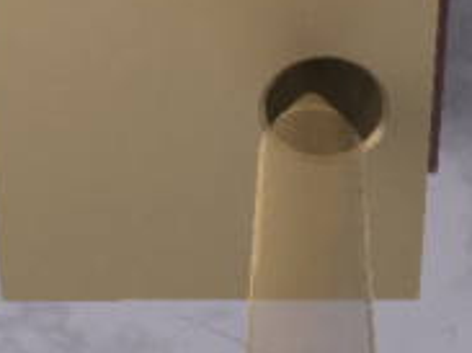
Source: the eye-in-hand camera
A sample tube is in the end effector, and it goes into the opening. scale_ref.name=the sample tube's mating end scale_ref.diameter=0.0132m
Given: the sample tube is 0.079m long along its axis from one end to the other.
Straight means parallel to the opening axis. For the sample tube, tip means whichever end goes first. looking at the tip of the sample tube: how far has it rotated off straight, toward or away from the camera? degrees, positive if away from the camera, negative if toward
+4.3°
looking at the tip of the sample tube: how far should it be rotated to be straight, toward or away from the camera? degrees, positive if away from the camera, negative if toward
-4.3°
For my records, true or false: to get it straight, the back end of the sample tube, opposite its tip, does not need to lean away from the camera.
False
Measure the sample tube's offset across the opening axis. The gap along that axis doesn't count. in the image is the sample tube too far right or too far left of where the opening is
too far left
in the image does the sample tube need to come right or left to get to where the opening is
right
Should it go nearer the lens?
No
